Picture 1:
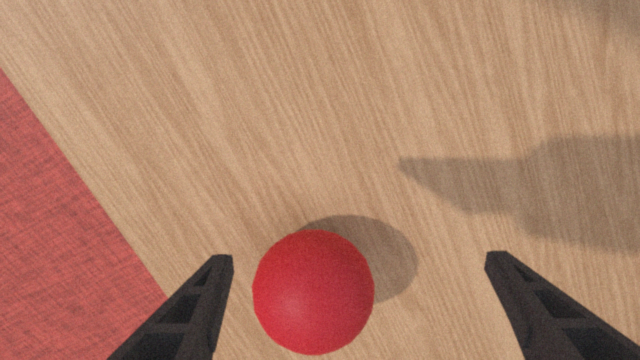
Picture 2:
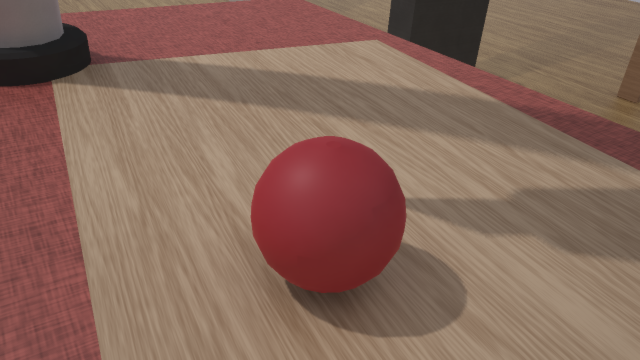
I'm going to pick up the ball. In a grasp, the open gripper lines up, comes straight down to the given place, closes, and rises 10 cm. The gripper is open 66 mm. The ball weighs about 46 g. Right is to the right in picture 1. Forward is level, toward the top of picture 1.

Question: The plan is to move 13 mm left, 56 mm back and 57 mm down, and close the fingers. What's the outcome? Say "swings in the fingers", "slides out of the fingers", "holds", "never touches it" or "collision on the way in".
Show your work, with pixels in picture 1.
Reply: Open fingertips: (233, 288) and (391, 286)
Their height above the table: 32 mm
Way in: clear.
The fingers overlap it by 21 mm from their tips.
Width at the pads: 50 mm
Once gripped, the pads press on it about 10° from head-on.
Weight: about 46 g
Center of mass: (313, 290), 6 mm horizontally from the middle of where it's gripped
The pads can hold that.
Answer: holds

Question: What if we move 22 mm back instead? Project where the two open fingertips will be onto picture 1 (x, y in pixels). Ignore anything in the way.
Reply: (239, 326) and (472, 323)

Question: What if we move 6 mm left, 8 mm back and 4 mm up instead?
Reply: (209, 296) and (460, 293)

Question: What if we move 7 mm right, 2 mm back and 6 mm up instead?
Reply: (257, 283) and (518, 279)

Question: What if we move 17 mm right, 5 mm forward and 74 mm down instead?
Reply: (304, 139) and (472, 136)
